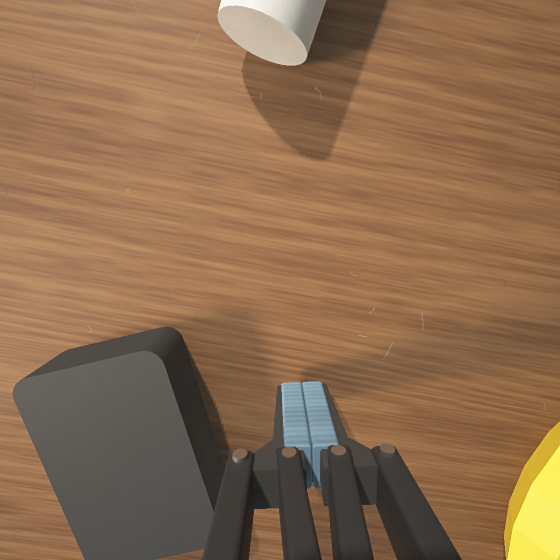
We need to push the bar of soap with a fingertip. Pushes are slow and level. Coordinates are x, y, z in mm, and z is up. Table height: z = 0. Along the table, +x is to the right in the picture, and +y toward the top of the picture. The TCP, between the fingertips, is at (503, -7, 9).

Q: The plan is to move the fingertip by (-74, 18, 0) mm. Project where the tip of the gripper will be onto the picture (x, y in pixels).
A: (132, 362)

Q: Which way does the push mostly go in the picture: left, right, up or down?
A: left

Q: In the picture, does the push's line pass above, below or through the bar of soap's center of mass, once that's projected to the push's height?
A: Above it

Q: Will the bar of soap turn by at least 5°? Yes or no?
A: Yes

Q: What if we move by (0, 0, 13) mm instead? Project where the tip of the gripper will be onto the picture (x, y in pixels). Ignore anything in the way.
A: (304, 416)
